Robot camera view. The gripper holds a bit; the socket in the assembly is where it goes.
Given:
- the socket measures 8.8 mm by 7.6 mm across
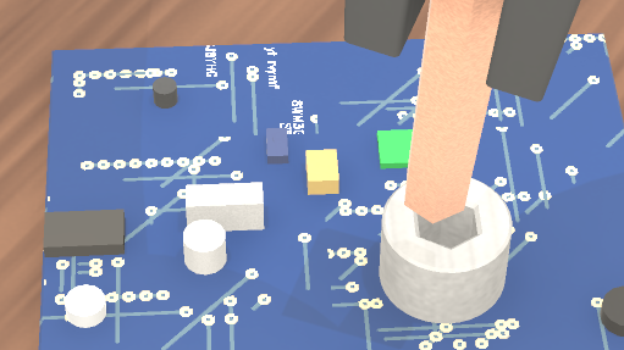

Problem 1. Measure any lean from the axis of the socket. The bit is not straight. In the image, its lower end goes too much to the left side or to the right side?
left
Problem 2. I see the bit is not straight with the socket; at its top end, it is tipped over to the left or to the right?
It is tipped to the right.
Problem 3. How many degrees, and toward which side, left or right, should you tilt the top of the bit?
2 degrees, left
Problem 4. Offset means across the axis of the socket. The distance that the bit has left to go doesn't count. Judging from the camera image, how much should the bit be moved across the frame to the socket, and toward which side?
1.9 mm toward the right
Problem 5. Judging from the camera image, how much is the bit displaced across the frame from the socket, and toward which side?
1.9 mm toward the left
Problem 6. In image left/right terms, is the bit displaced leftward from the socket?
Yes
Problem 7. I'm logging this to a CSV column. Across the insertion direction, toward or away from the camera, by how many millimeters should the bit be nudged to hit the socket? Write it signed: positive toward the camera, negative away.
-7.2
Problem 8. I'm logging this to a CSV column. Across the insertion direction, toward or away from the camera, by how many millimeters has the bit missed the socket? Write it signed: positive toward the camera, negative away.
7.2
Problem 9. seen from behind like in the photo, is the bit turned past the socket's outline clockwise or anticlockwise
clockwise
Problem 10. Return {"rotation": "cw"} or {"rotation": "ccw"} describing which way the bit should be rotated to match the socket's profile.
{"rotation": "ccw"}
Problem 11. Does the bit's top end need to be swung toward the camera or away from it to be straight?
The top end needs to be swung away from the camera.
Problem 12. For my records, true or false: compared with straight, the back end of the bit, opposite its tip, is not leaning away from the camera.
True
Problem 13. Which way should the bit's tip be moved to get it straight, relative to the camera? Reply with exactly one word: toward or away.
toward
